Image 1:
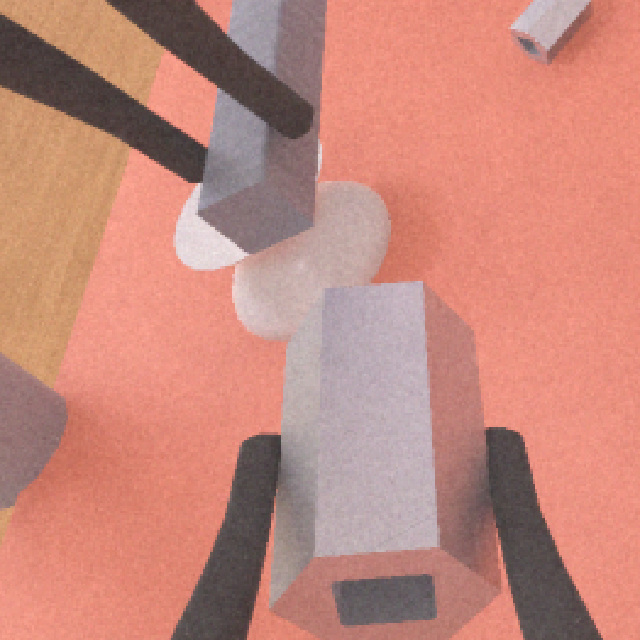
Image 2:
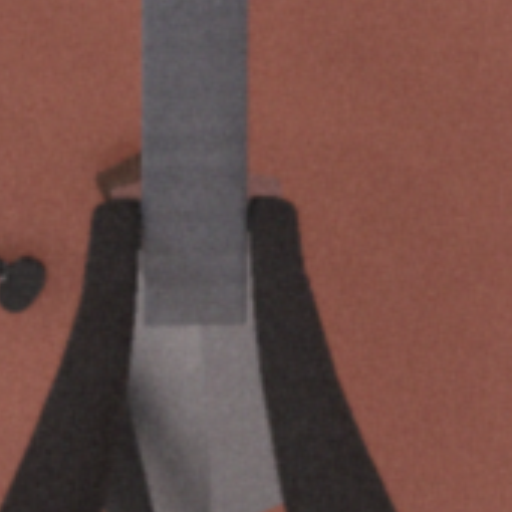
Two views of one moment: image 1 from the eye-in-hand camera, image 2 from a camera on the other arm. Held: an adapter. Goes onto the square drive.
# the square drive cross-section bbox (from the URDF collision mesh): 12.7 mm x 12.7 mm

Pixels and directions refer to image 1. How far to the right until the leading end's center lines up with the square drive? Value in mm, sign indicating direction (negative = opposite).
-20
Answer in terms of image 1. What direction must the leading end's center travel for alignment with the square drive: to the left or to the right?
left
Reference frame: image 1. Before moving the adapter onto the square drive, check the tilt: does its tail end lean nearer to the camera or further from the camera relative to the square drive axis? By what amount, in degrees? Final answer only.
nearer, 5 degrees
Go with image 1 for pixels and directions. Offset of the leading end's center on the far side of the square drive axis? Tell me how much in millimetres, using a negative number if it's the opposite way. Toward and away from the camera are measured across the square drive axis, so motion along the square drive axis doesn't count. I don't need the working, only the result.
25
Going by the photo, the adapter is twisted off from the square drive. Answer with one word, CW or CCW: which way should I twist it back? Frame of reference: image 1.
CCW
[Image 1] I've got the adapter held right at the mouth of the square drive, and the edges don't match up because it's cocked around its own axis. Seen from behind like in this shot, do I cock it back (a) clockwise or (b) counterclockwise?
b
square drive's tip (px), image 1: [255, 219]
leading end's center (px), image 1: [380, 336]
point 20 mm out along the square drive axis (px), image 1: [242, 338]
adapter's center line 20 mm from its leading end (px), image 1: [382, 448]
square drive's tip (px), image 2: [194, 296]
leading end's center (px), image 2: [196, 203]
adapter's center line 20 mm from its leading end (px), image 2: [204, 330]
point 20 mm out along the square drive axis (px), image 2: [194, 444]
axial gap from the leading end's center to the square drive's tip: 3 mm
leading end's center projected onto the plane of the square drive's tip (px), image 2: [196, 181]
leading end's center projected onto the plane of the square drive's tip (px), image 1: [380, 317]
